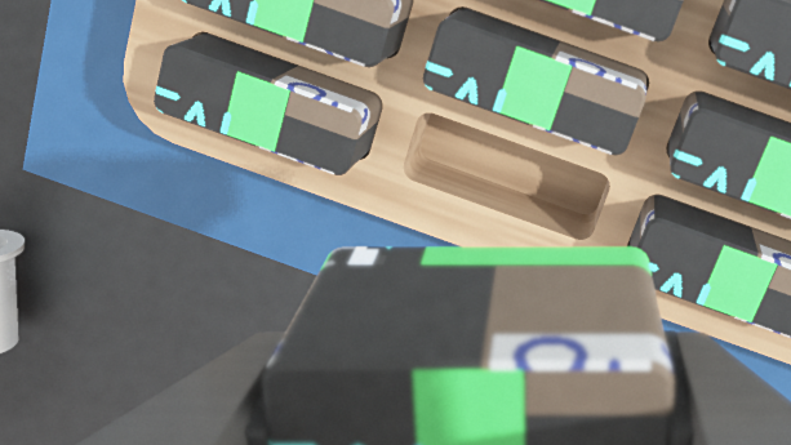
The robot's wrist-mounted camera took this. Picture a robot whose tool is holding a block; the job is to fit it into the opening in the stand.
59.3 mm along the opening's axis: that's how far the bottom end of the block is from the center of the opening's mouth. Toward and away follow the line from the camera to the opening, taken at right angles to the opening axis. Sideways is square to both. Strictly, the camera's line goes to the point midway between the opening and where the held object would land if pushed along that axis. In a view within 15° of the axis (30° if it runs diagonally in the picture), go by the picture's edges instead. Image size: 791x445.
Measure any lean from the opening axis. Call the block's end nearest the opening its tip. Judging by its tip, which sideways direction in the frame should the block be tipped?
Right
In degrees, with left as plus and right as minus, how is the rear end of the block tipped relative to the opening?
-6°
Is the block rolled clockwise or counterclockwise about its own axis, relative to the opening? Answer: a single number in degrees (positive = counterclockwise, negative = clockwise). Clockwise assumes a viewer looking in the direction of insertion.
19
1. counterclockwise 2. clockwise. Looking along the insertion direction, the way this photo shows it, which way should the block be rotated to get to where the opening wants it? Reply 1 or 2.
2
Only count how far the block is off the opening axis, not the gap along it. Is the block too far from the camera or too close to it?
Too close to the camera, by 9.2 mm.
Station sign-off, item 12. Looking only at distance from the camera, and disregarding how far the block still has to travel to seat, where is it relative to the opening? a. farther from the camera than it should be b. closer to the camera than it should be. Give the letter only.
b
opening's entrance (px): [505, 177]
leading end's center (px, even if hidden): [488, 295]
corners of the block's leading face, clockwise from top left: [332, 249], [643, 249], [640, 340], [339, 340]
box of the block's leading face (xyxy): [332, 249, 643, 340]
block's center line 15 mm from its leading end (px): [477, 372]
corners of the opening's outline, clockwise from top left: [420, 108], [614, 177], [589, 243], [399, 176]
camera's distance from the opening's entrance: 15.9 cm
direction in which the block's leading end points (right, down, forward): [0.00, -0.30, 0.96]
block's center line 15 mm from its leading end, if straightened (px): [460, 366]
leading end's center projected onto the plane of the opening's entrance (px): [548, 142]
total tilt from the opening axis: 6 degrees
